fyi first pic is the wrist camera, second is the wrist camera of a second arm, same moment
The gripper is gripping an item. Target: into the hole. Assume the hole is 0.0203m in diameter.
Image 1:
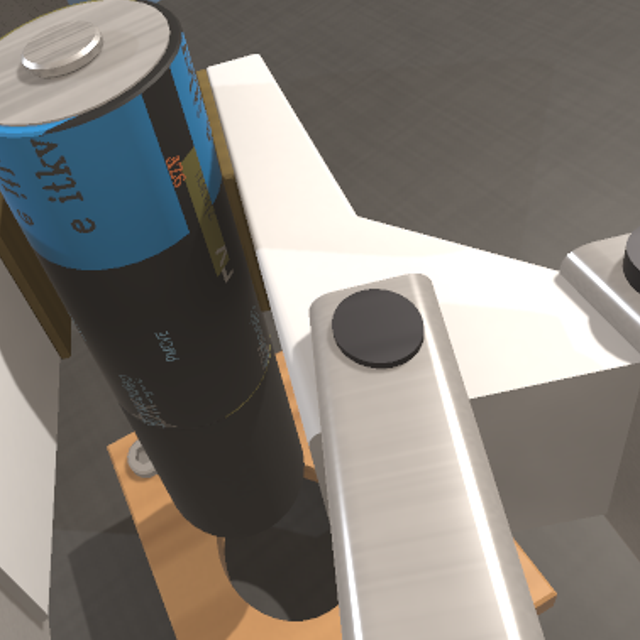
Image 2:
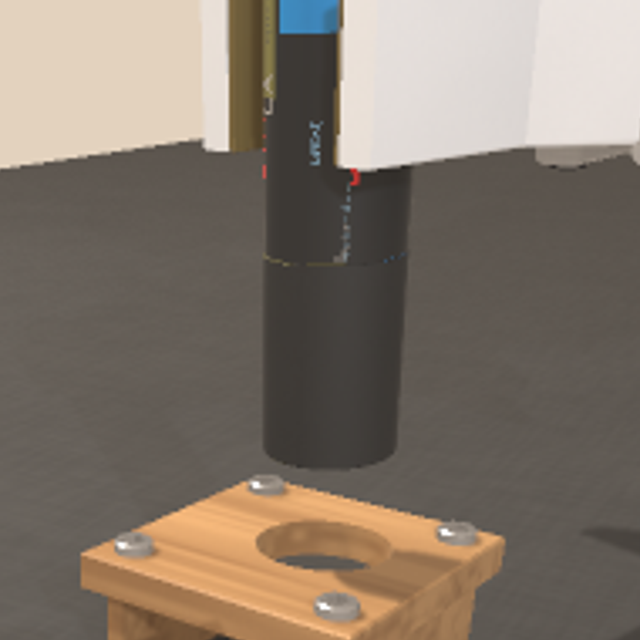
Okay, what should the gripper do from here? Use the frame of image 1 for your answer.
Tilt the item's back end 4 deg toward the camera, pivoting on its tip. Move the item 2.9 mm right and 4.8 mm toward the camera. Then push it straight in.
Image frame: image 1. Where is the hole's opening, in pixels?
[287, 535]
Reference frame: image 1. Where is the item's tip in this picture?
[233, 464]
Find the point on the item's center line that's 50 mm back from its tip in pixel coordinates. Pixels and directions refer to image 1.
[122, 194]
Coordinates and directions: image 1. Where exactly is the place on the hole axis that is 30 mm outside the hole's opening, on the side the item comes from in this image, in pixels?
[250, 443]
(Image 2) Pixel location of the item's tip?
[329, 448]
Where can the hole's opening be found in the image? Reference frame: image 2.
[323, 544]
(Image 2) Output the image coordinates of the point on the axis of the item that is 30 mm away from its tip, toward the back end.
[336, 217]
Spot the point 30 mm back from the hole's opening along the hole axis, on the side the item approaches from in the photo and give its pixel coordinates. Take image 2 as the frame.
[341, 337]
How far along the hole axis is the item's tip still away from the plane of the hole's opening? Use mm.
16.2 mm
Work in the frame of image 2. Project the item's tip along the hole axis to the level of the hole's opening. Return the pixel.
[319, 558]
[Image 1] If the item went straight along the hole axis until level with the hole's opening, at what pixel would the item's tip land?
[255, 510]
